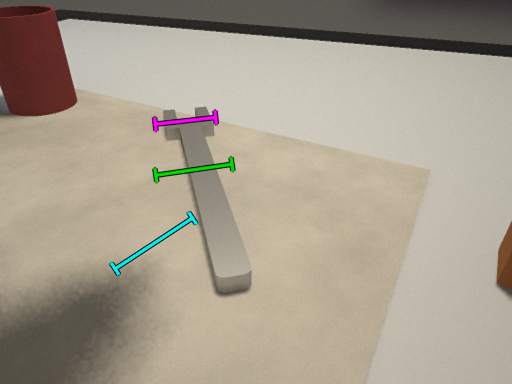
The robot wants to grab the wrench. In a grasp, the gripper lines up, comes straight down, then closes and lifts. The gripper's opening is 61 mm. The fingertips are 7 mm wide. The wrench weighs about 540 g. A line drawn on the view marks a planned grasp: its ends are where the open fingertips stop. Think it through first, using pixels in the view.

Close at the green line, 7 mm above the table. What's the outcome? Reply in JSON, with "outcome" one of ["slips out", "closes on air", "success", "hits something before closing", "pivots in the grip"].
Open fingertips: (155, 175) and (231, 164)
Way in: clear.
The fingers overlap it by 5 mm from their tips.
Width at the pads: 20 mm
Once gripped, the pads press on it head-on.
Weight: about 540 g
Center of mass: (200, 165), 8 mm horizontally from the middle of where it's gripped
The pads can hold that.
Answer: {"outcome": "success"}
